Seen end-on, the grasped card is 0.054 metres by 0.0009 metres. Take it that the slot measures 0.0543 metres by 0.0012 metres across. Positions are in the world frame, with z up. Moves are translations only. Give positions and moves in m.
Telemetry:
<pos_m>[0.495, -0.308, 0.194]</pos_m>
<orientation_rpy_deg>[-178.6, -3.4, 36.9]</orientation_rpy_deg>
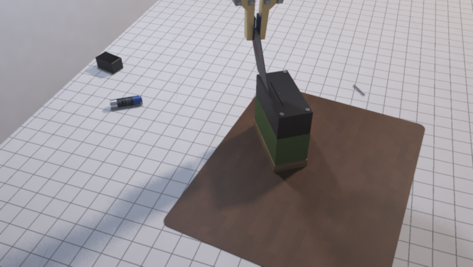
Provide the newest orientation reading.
[-178.6, -3.4, 36.9]
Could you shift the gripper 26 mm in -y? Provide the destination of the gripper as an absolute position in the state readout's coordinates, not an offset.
[0.495, -0.334, 0.194]
